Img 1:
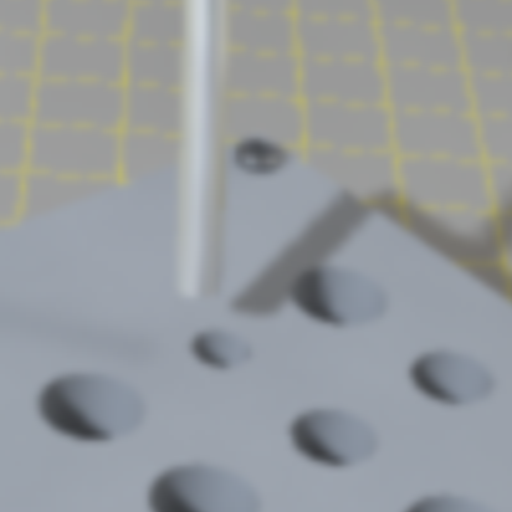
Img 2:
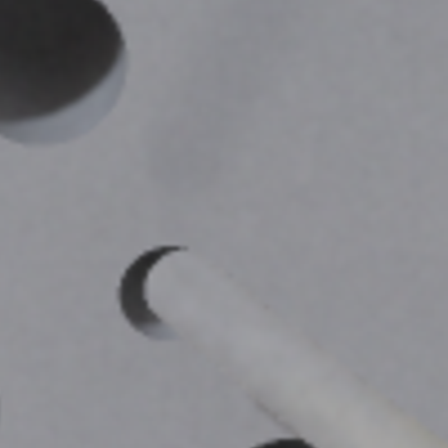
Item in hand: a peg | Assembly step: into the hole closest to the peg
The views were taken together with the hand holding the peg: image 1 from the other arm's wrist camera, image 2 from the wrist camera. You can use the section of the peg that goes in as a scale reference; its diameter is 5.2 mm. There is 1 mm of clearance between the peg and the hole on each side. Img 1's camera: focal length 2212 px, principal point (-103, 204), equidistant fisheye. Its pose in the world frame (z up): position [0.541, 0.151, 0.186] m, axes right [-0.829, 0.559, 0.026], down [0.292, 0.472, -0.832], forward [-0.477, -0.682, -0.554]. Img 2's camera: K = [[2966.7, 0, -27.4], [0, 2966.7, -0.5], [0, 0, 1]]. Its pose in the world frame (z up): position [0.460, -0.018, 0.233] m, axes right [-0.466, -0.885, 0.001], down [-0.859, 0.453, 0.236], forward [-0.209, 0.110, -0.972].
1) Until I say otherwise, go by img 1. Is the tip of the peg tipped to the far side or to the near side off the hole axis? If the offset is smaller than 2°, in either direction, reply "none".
near side

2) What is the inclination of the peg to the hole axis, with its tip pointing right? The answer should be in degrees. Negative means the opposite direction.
5
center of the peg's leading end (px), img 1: (198, 290)
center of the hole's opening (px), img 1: (220, 348)
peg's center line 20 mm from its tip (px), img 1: (204, 121)
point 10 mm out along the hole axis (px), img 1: (230, 280)
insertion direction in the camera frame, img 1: [-0.03, 0.83, 0.55]
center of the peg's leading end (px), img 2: (179, 285)
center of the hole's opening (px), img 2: (168, 293)
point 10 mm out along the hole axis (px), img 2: (178, 341)
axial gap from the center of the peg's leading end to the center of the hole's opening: 8.7 mm
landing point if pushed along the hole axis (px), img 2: (171, 246)
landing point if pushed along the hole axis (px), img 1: (190, 349)
